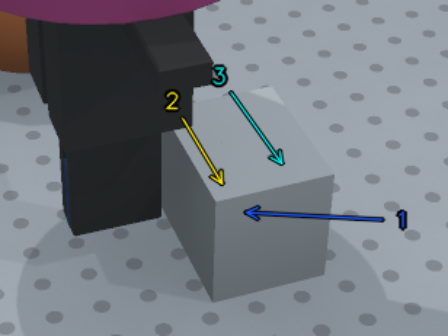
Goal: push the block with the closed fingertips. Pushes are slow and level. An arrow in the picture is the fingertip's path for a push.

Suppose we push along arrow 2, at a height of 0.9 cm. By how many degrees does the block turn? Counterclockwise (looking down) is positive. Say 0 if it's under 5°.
0
